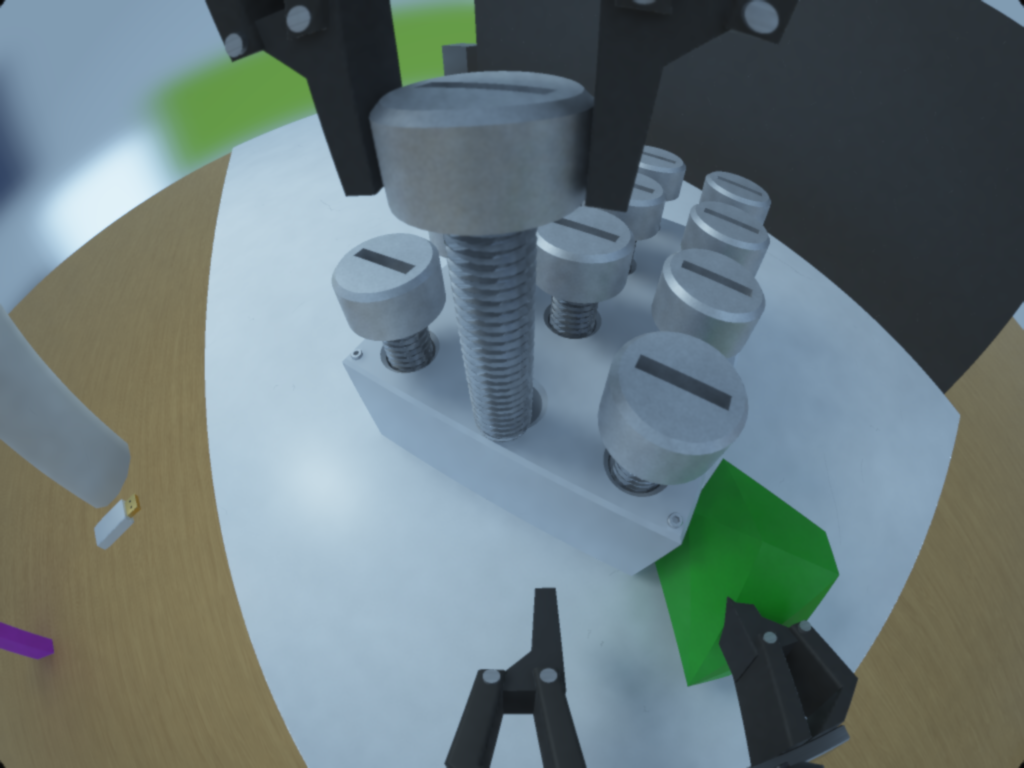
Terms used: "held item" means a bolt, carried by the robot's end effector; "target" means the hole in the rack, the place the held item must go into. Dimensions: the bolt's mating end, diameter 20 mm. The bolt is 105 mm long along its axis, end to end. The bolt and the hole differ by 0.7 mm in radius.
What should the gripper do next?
Shift the bolt 3.9 mm to the right and 8.0 mm further from the camera. Then guide it straight in.
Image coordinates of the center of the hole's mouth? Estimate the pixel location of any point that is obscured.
(513, 400)
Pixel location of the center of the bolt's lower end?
(503, 418)
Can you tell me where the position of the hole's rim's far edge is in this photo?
(511, 377)
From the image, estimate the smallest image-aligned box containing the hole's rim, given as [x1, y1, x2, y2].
[483, 377, 542, 425]
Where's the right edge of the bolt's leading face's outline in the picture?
(528, 417)
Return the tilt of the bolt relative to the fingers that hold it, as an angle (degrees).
0°
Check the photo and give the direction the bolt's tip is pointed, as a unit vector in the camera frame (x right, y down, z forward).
[0.02, 0.59, 0.81]
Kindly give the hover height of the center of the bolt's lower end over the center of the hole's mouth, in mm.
1.1 mm
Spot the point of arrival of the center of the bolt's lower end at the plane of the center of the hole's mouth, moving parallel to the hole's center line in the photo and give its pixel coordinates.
(503, 419)
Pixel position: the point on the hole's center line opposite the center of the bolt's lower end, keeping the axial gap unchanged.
(513, 398)
